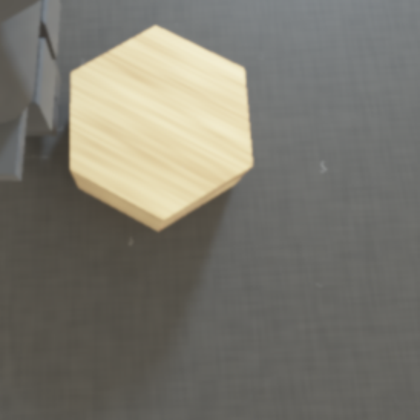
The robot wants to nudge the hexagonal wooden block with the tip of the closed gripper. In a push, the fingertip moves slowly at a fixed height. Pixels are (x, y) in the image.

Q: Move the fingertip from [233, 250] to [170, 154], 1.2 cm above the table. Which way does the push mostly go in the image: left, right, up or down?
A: up

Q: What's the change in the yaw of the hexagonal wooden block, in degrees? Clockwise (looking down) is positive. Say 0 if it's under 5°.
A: 0
